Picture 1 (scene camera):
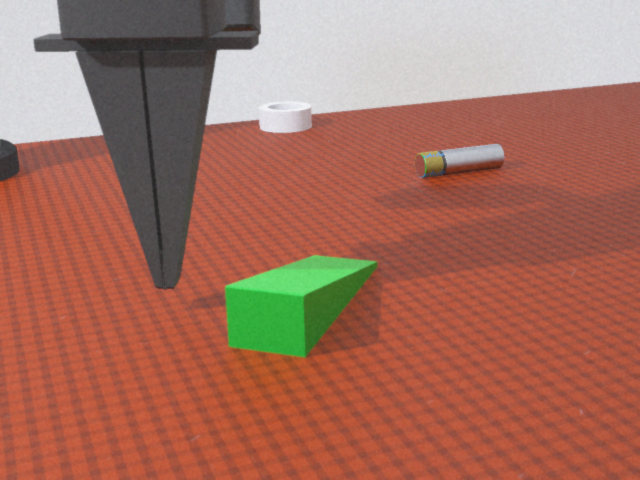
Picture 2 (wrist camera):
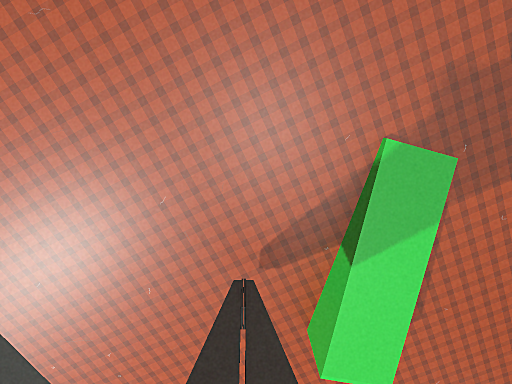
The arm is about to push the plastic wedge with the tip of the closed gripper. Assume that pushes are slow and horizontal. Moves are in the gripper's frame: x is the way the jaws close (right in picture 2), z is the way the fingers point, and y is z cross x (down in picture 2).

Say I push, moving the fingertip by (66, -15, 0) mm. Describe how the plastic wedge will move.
It slides, and turns clockwise by about 25° (seen from above).

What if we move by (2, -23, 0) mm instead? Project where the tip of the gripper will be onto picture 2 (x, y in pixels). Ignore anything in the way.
(249, 245)
